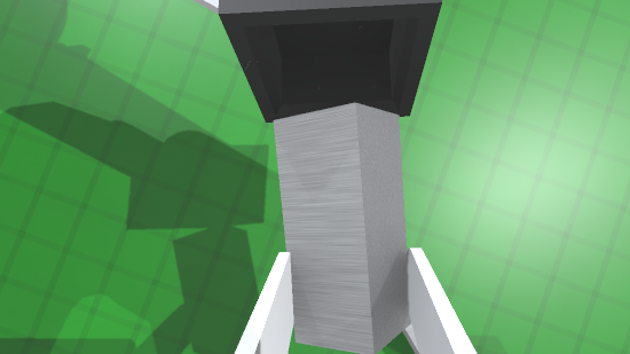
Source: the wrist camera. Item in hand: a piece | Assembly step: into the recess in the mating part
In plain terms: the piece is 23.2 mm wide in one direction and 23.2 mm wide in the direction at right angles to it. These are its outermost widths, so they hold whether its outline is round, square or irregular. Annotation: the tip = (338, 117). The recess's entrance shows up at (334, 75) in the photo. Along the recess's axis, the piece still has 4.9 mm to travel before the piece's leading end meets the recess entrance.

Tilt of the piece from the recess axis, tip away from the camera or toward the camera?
toward
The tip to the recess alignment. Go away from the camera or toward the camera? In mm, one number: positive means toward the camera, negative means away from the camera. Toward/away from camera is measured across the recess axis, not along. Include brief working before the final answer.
Tip at (338, 117), recess at (334, 75)
Gap along the axis ≈ 4.9 mm
Pushed straight in, it lands at (337, 99)
Its miss has a component of 23.5 px away from the camera
Scale that way ≈ 2.36 px/mm
Offset = 23.5 / 2.36 = 10.0 mm
Answer: 10.0
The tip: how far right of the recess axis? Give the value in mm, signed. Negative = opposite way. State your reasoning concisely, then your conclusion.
Tip at (338, 117), recess at (334, 75)
Gap along the axis ≈ 4.9 mm
Pushed straight in, it lands at (337, 99)
Its miss has a component of 2.6 px right
Scale that way ≈ 4.11 px/mm
Offset = 2.6 / 4.11 = 0.6 mm
Answer: 0.6
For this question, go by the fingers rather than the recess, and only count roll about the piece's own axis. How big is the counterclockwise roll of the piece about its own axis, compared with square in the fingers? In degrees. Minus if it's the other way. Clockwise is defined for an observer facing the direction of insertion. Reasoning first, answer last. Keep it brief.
Across its tip, its midline runs from (301, 124) to (379, 109)
Square in the fingers, that would run from (292, 121) to (384, 113)
So it's rolled about 31° counterclockwise
Answer: 31
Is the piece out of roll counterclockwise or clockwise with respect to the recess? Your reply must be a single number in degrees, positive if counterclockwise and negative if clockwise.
31
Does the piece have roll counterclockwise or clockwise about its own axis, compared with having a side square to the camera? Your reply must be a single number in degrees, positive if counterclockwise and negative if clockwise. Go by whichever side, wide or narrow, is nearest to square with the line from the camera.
31
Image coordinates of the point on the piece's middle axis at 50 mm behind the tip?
(353, 307)
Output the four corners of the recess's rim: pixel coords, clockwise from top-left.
(255, 33), (407, 26), (392, 106), (281, 111)
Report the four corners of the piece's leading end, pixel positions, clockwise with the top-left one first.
(273, 120), (355, 102), (398, 114), (325, 128)
